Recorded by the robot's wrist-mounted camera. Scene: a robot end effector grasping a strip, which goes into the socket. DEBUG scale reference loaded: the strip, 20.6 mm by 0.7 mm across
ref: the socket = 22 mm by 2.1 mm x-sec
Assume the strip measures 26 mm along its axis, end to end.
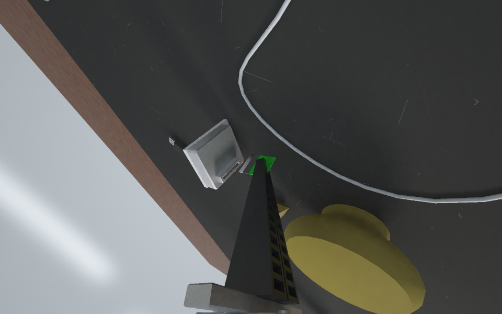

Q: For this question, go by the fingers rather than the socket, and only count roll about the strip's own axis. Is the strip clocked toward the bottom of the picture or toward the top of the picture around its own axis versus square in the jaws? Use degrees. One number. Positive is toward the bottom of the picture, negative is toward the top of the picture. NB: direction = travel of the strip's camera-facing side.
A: -6

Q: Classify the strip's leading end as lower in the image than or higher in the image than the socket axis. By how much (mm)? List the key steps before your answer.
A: Leading end at (245,162), socket at (231,170)
Gap along the axis ≈ 11.6 mm
Pushed straight in, it lands at (235,161)
Its miss has a component of 9.9 px toward the top of the picture
Scale that way ≈ 1.11 px/mm
Offset = 9.9 / 1.11 = 8.9 mm
So: higher, 8.9 mm

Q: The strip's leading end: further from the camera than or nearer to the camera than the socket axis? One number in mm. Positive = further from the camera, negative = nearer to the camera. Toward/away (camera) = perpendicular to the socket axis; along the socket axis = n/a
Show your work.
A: Leading end at (245,162), socket at (231,170)
Gap along the axis ≈ 11.6 mm
Pushed straight in, it lands at (235,161)
Its miss has a component of 2.1 px further from the camera
Scale that way ≈ 0.76 px/mm
Offset = 2.1 / 0.76 = 2.8 mm
So: +2.8

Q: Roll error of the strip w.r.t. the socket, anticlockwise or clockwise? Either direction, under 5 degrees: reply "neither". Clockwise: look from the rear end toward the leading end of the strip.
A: anticlockwise

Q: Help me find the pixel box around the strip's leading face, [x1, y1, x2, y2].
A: [238, 154, 251, 171]

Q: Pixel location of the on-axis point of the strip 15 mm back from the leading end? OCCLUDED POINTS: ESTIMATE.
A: (259,165)

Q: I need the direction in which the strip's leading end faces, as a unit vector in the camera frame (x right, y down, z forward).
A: [-0.78, -0.11, 0.61]

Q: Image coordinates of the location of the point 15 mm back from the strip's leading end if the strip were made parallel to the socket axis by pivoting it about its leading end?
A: (259,165)

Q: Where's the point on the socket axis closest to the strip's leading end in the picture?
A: (241,172)
